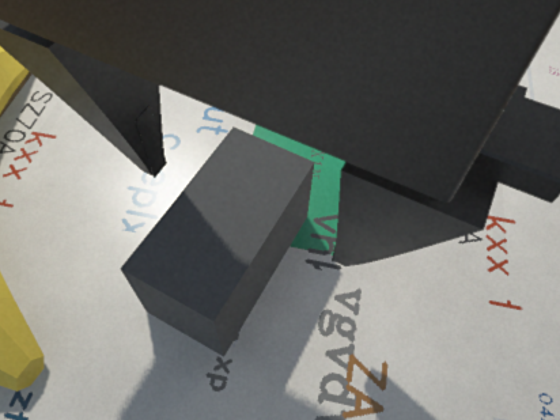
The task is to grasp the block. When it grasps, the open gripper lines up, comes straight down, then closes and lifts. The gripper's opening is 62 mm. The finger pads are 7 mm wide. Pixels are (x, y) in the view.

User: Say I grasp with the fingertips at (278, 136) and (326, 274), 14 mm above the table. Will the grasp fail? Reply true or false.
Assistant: true
